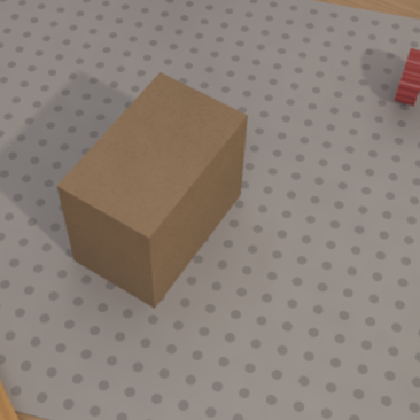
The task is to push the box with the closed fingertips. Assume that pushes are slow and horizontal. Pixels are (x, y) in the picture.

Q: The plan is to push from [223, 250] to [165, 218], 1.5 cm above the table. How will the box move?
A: It slides along with almost no turn.
